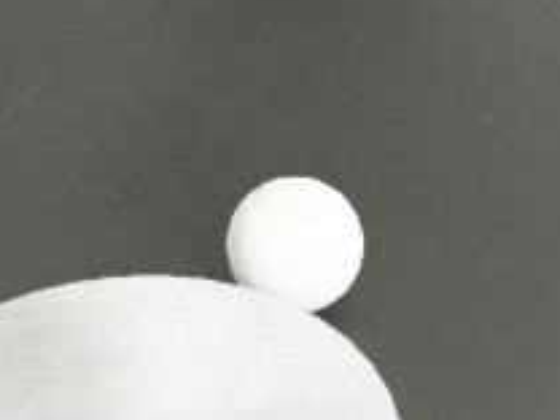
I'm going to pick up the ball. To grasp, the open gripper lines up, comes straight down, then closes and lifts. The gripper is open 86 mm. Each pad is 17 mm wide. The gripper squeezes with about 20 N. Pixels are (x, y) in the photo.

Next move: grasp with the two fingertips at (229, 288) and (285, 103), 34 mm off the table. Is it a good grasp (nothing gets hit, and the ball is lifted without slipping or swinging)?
No.
